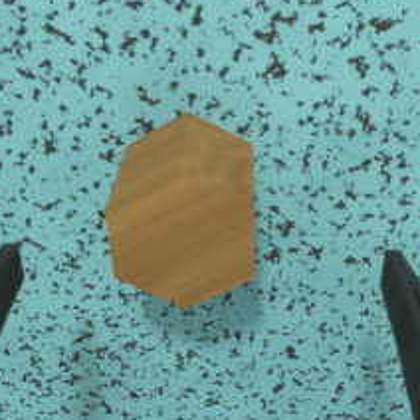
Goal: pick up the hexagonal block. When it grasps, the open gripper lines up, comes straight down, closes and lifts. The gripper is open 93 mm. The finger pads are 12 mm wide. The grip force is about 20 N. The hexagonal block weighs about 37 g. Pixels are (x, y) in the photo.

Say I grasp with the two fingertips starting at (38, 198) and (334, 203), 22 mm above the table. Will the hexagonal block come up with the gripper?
Yes.
